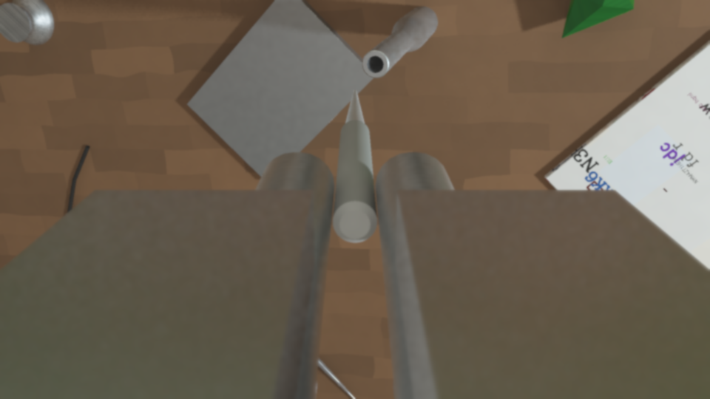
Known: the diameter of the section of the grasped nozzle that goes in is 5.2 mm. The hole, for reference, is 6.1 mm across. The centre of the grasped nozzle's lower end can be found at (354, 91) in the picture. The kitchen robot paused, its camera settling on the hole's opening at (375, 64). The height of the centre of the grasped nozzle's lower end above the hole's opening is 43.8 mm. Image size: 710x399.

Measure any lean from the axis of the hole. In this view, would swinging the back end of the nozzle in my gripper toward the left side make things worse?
No

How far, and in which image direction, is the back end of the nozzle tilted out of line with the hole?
13° to the right

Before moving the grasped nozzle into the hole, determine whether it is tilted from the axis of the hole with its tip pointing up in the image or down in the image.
down

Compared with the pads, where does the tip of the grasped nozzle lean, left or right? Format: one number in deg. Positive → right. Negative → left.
0

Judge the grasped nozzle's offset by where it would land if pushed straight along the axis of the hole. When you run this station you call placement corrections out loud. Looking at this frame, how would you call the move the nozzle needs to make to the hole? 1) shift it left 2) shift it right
1
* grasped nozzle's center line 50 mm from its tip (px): (354, 129)
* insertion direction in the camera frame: [0.22, -0.36, 0.91]
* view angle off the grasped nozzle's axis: 10°
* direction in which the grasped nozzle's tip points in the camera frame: [0.00, -0.32, 0.95]
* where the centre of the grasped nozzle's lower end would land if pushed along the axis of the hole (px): (382, 65)
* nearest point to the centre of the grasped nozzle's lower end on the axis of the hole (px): (346, 90)
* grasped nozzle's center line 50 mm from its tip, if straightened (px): (306, 137)
